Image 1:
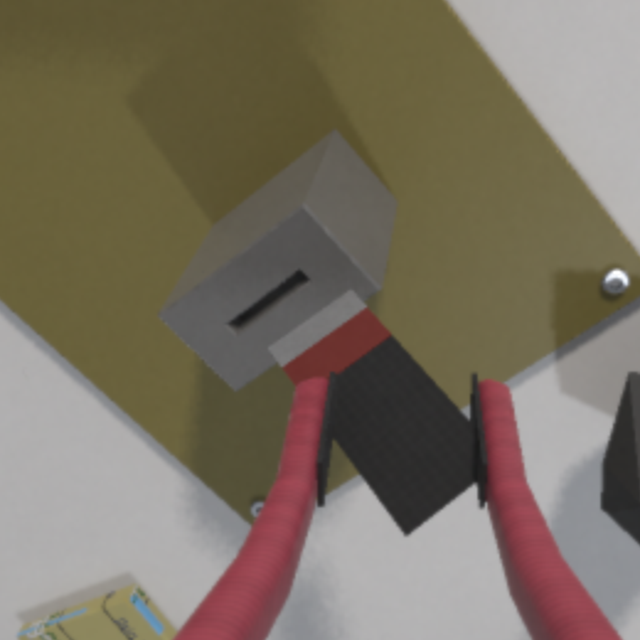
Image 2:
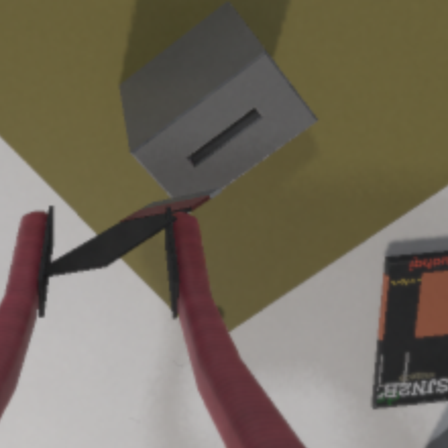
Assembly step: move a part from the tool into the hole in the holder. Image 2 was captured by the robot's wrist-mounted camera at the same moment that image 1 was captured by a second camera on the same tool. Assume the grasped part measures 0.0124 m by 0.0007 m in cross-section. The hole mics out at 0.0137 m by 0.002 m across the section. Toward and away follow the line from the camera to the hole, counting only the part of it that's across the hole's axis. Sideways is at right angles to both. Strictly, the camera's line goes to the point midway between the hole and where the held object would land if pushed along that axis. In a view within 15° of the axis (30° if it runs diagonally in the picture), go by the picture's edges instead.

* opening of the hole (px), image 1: [267, 303]
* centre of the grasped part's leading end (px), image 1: [310, 319]
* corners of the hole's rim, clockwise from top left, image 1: [226, 325], [299, 270], [309, 281], [236, 334]
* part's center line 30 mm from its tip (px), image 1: [443, 482]
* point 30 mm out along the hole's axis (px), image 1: [213, 435]
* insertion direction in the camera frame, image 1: [0.03, -0.45, 0.89]
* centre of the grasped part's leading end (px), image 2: [185, 197]
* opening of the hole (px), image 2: [224, 137]
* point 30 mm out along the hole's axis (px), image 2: [267, 233]
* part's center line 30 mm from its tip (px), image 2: [74, 266]
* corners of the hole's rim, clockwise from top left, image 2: [188, 157], [255, 108], [262, 116], [195, 165]
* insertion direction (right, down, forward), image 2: [-0.08, -0.41, 0.91]
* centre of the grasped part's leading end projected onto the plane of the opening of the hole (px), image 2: [175, 162]
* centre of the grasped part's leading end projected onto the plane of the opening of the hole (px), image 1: [324, 276]
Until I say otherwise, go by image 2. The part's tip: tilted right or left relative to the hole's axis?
right
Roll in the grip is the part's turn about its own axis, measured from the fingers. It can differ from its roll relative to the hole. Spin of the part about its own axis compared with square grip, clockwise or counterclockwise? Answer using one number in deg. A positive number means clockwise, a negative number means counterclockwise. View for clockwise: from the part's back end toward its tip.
-22
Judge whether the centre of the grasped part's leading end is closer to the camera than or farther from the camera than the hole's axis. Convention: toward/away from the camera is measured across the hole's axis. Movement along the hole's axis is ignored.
farther
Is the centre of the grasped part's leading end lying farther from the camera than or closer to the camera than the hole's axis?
farther
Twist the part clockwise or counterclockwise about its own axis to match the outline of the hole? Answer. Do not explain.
counterclockwise
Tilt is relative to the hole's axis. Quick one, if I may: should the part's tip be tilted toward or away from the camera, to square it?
Toward
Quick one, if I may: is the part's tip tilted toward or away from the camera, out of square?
Away
